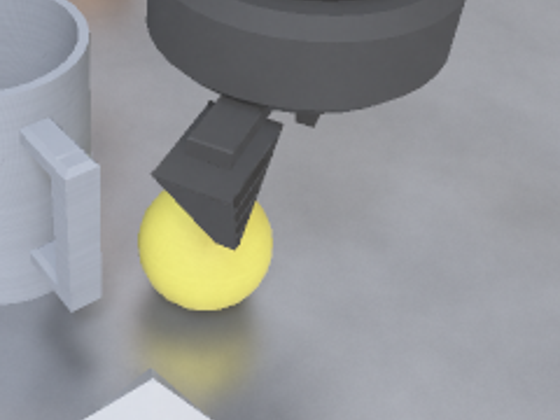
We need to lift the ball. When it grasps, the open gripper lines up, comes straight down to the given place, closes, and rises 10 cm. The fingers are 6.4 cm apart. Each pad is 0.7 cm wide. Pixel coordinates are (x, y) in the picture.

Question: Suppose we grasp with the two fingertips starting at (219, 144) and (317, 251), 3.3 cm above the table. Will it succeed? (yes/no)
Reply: no
